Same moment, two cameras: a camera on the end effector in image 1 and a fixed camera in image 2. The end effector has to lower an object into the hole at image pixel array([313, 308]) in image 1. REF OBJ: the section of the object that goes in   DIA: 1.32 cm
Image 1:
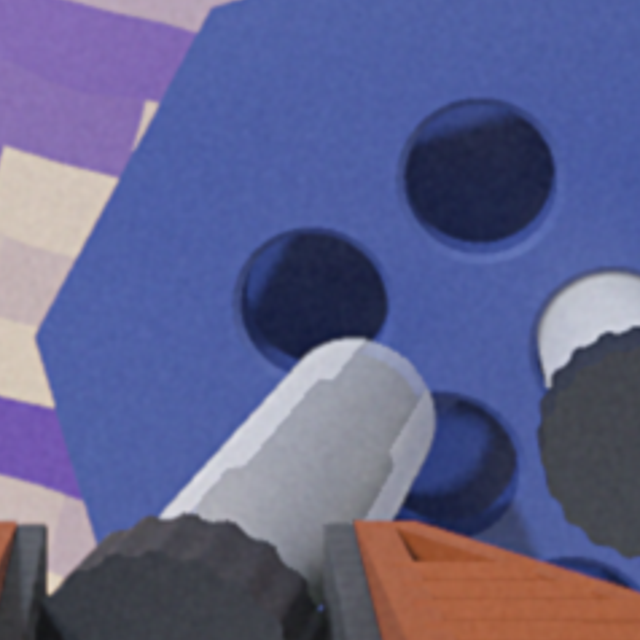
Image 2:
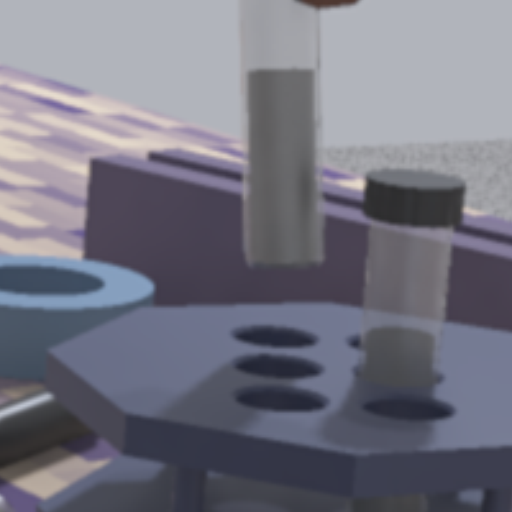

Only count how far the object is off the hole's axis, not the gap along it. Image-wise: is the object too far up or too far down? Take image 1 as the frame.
Too far down
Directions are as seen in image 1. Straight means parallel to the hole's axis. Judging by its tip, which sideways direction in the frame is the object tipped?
Right
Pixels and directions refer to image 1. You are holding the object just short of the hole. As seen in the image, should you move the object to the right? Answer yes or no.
No
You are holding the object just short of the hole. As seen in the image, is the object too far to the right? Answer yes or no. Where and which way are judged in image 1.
Yes
